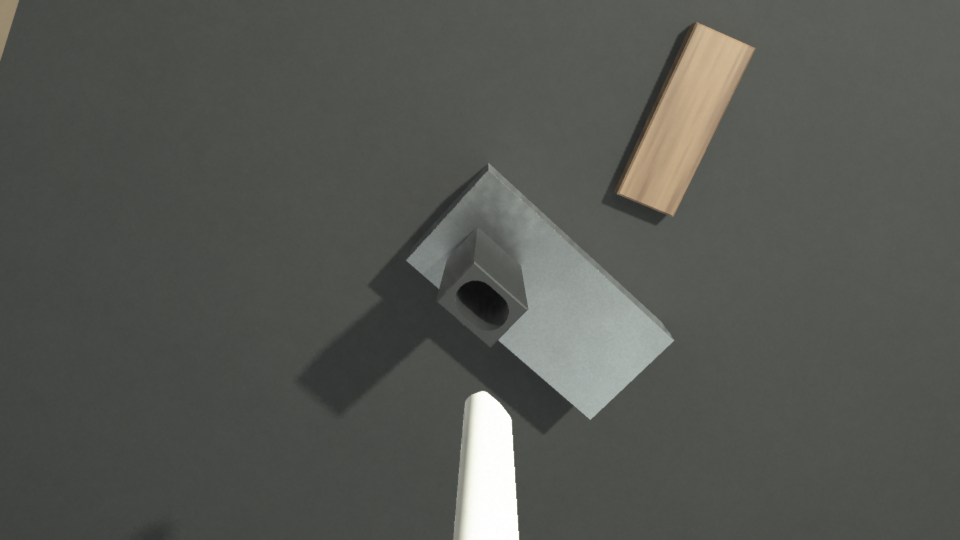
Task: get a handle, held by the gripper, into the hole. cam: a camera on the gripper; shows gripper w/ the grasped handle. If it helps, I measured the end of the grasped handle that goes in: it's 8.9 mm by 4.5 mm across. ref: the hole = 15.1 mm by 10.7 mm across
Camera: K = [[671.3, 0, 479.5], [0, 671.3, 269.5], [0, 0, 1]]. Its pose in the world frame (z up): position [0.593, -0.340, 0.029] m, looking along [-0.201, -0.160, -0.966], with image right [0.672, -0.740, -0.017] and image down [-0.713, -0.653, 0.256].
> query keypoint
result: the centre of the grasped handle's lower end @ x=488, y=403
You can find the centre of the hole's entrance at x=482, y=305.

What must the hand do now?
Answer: It's lined up and straight, so slide it straight in.
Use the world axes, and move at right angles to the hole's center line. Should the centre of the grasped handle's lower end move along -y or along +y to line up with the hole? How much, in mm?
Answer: 0 mm
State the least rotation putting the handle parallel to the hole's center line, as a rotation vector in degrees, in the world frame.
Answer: [0, 0, 0]
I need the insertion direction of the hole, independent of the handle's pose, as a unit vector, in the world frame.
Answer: [0.00, 0.00, -1.00]
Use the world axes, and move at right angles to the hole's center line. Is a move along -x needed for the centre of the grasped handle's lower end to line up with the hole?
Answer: yes
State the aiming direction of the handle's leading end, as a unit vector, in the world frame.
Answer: [0.00, 0.00, -1.00]
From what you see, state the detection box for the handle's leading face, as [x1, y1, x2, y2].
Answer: [474, 391, 501, 415]
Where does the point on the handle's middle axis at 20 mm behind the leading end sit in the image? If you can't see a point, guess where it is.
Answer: x=487, y=466
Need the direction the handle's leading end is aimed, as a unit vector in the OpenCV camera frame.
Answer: [0.02, -0.26, 0.97]
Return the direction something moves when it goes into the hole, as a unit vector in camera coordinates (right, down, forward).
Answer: [0.02, -0.26, 0.97]
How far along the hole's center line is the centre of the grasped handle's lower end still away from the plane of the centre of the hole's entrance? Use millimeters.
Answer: 61 mm
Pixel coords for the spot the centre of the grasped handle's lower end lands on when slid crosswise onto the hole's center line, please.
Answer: x=477, y=413
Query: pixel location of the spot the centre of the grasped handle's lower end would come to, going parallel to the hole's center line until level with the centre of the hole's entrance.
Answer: x=489, y=298
